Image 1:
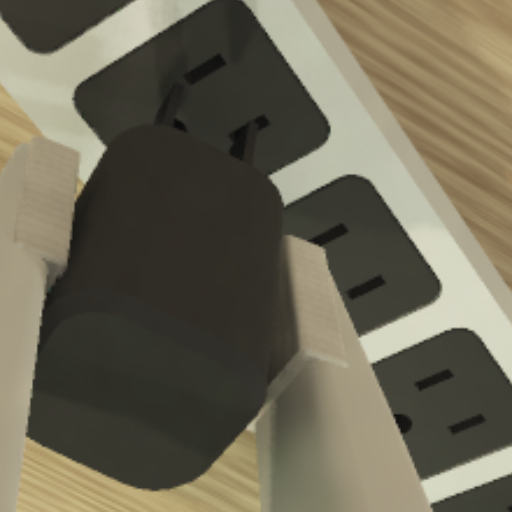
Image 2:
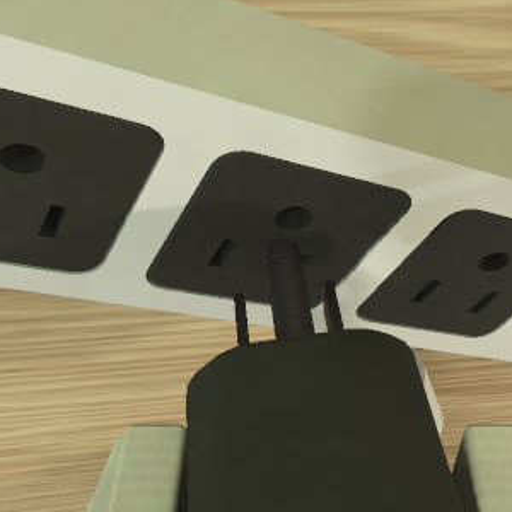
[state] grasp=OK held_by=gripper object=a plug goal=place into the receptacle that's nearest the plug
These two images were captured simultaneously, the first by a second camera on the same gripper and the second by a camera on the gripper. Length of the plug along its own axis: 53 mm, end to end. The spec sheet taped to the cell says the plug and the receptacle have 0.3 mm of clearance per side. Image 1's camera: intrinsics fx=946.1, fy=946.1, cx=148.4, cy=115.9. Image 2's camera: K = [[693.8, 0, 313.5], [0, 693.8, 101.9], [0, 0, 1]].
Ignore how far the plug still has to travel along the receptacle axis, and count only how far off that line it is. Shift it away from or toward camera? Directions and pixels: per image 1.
Toward
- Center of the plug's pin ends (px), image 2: [283, 276]

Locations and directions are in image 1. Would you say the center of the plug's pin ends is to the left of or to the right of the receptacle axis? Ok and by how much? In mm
Left, 1 mm

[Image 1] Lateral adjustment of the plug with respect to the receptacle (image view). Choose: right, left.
Right
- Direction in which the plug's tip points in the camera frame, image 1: [0.18, -0.53, 0.83]
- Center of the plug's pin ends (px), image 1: [192, 140]
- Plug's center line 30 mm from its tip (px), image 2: [318, 499]

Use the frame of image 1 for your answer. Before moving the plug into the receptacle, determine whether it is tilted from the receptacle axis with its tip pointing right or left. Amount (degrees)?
Right, 4.2°

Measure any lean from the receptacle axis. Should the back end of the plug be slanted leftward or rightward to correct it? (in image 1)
It should be slanted rightward.
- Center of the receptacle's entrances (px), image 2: [276, 241]

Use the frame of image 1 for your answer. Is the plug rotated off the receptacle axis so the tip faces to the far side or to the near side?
Near side

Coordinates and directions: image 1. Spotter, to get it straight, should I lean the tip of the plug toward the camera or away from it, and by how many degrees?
Away from the camera, 5.5°

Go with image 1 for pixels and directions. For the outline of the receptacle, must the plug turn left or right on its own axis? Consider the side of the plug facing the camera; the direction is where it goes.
Right

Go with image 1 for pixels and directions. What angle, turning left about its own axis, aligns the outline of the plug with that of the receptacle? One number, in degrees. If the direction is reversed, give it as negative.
-27.6
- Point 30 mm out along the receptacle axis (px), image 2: [298, 453]
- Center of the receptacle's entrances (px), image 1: [200, 115]
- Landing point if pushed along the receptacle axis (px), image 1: [194, 120]
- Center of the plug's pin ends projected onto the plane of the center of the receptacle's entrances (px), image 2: [278, 236]
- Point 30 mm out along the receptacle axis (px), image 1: [189, 218]

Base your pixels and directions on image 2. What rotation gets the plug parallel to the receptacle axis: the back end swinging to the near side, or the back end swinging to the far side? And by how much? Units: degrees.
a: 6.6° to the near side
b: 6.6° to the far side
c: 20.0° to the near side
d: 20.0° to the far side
b

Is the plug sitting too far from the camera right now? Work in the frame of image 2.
No

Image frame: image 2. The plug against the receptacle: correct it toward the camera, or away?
away
